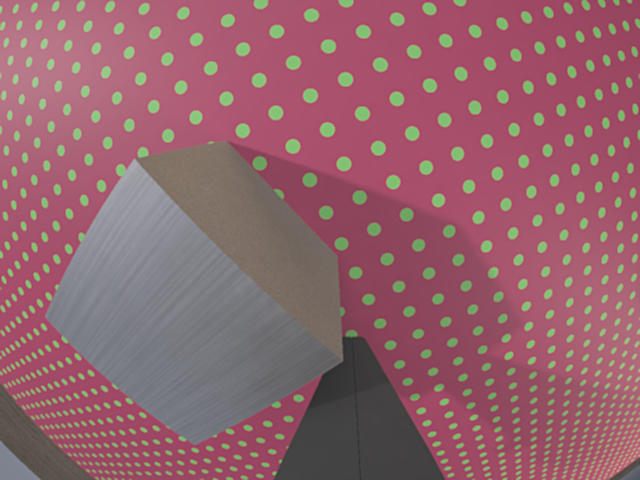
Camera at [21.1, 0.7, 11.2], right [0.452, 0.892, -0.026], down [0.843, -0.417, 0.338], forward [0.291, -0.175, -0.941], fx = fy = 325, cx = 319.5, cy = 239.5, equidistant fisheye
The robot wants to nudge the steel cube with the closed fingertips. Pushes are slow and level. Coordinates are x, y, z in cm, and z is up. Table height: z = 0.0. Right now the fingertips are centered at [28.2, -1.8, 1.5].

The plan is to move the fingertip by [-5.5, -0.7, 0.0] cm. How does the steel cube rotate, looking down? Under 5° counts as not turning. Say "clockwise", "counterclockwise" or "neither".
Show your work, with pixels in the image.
The push goes from [351, 341] to [259, 222].
In the image, it goes mostly up.
The center of mass is at [203, 285]. Projected to the push's height, it's at [216, 266].
The push's line passes right of the center of mass.
Pushing up, right of the center of mass, turns it counterclockwise.
Answer: counterclockwise

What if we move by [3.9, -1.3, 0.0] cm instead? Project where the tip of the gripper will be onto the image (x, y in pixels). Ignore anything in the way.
[360, 411]

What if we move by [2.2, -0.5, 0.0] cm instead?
[361, 381]

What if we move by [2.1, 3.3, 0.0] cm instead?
[447, 346]

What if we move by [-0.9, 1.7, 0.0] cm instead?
[385, 304]

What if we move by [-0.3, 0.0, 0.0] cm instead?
[347, 336]
